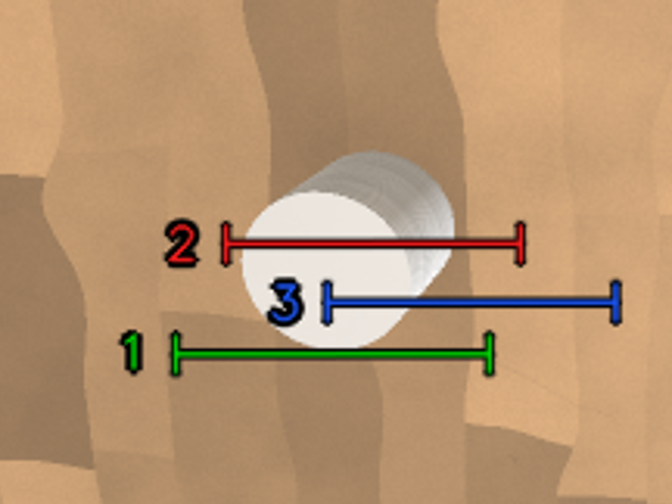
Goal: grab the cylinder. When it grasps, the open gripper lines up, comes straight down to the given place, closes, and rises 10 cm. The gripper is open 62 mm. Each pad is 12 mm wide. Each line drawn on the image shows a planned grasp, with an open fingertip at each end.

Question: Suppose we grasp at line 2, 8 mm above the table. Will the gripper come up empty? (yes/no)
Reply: no
